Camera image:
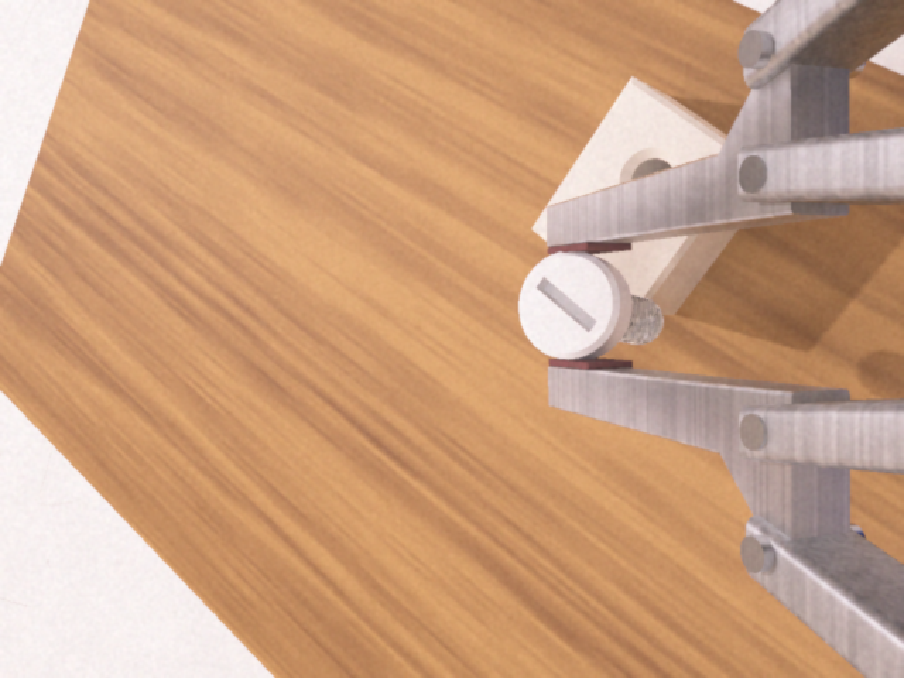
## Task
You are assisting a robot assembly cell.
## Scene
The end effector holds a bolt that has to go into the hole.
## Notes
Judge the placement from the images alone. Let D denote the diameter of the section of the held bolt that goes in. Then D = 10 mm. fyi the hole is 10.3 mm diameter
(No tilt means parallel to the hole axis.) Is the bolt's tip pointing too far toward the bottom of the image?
Yes
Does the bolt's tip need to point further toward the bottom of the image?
No
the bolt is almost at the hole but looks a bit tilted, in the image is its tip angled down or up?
its tip is angled down.
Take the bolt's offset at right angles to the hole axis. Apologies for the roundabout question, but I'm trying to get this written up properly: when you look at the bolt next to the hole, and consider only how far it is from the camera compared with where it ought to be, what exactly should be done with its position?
Move it farther from the camera
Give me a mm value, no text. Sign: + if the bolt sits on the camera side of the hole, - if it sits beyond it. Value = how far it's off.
5.3
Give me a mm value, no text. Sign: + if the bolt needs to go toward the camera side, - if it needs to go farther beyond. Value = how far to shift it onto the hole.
-5.3
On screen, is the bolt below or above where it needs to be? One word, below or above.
below
